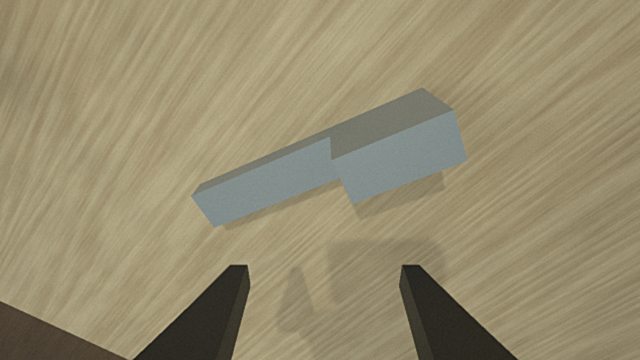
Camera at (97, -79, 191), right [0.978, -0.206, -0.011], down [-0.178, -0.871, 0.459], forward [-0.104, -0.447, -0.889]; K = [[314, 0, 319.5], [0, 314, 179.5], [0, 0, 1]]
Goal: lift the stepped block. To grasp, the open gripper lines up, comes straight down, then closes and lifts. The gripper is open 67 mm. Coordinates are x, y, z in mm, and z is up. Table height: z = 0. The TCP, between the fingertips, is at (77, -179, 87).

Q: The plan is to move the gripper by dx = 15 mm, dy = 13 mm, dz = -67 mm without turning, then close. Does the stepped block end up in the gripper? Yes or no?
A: No

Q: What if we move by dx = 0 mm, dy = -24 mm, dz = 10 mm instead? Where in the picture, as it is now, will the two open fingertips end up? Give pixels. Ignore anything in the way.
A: (260, 330) and (410, 331)

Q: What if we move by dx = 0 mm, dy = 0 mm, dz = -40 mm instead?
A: (264, 222) and (384, 222)
